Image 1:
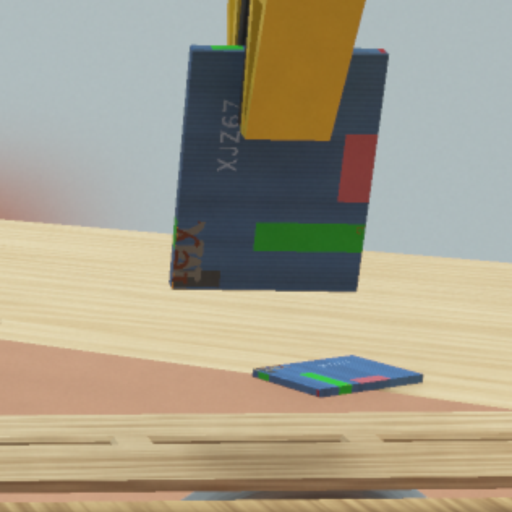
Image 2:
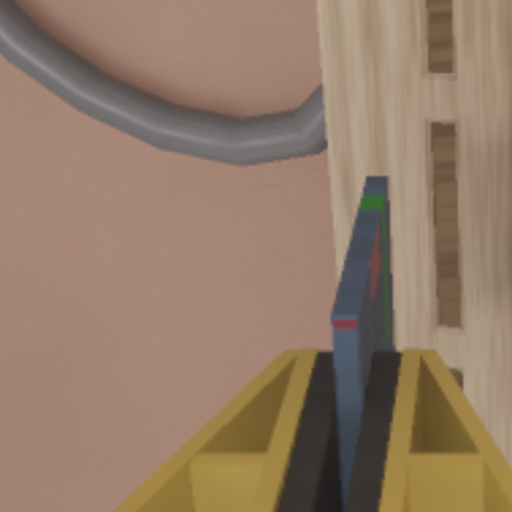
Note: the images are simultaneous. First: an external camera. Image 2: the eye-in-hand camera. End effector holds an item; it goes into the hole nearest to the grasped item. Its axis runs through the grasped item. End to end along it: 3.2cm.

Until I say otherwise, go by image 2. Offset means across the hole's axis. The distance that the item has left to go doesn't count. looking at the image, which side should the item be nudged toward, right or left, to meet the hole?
right
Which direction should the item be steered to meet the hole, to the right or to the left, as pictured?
It should be steered to the right.
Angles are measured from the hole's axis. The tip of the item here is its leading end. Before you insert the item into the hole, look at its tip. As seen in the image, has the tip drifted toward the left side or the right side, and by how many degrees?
The left side, 14 degrees
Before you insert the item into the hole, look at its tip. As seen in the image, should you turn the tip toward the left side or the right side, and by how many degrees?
The right side, 14 degrees
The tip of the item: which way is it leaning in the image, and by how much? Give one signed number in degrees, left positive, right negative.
14°
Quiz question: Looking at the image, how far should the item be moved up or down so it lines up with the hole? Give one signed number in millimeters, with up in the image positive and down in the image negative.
-1.4 mm
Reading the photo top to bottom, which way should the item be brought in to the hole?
Toward the bottom
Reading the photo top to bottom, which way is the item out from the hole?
Toward the top
